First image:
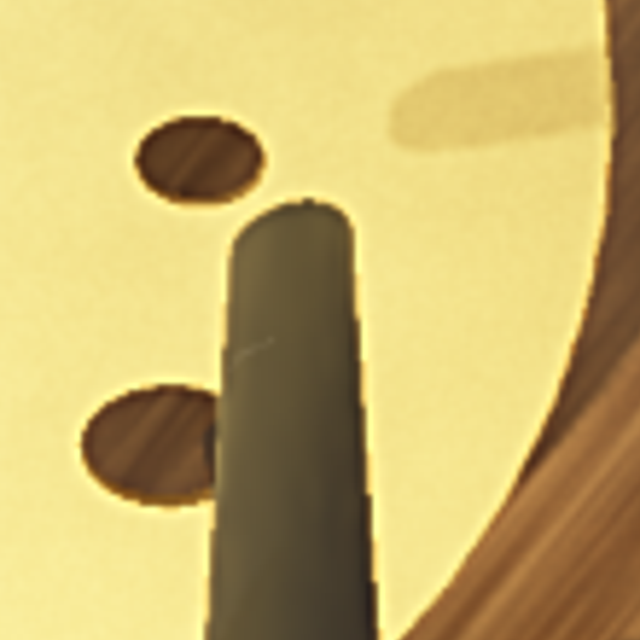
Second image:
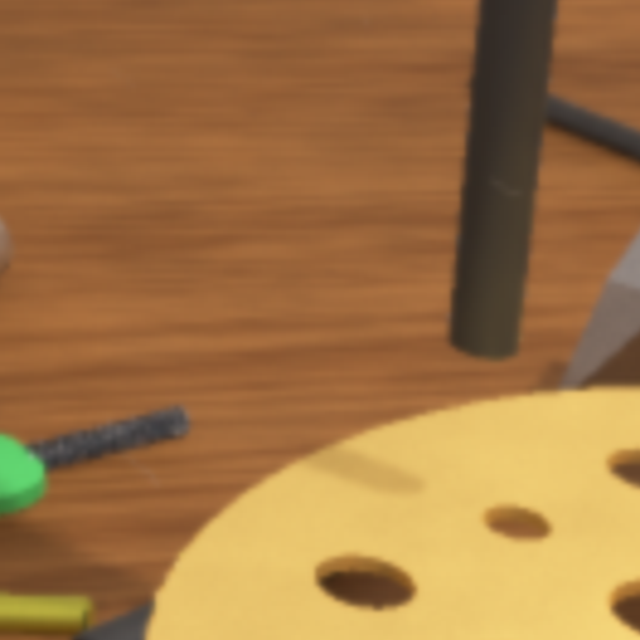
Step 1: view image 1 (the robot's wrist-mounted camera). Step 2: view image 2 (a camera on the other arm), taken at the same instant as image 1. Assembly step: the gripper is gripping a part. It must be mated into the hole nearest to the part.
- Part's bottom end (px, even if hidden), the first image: [291, 243]
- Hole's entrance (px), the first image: [200, 161]
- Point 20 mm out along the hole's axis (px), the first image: [229, 270]
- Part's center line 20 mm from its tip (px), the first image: [291, 371]
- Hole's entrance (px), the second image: [516, 522]
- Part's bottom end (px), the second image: [482, 348]
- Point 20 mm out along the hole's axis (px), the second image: [520, 367]
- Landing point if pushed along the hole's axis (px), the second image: [479, 518]
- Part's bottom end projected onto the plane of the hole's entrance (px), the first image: [253, 128]
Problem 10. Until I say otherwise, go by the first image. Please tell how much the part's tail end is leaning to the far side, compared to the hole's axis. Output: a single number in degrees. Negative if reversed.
-3
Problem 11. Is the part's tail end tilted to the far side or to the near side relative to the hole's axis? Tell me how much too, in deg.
3° to the near side
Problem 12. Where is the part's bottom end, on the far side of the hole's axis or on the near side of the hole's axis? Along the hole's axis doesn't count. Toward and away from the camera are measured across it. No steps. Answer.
Near side
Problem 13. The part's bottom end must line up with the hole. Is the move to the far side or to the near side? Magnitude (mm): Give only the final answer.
1.3 mm to the far side
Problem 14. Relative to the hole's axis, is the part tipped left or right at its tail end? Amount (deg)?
7° left
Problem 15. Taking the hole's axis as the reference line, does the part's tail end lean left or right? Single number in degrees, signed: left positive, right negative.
7
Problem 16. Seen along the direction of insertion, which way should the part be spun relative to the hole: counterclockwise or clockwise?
It should be spun clockwise.
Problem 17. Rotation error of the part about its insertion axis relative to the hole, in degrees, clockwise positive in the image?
-31
